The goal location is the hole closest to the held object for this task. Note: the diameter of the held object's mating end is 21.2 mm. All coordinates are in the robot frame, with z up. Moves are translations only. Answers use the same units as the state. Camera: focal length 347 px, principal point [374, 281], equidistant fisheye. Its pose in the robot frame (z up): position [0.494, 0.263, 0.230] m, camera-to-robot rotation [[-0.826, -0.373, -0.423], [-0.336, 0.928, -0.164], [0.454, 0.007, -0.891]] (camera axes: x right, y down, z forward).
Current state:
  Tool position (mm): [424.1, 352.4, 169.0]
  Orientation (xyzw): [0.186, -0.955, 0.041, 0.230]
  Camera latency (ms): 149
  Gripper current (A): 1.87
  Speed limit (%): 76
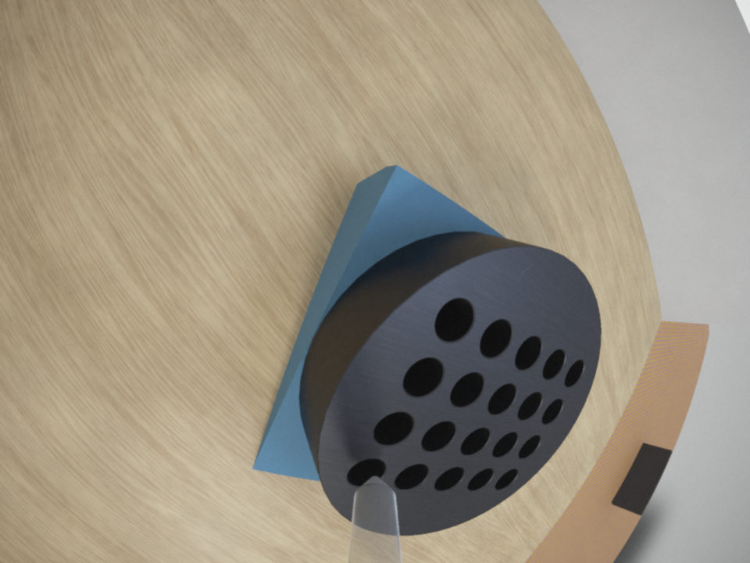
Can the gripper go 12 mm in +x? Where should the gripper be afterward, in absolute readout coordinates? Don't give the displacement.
[436.1, 352.4, 169.0]

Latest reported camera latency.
149 ms

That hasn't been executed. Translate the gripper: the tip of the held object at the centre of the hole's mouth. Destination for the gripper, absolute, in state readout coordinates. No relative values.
[425.2, 352.6, 161.3]
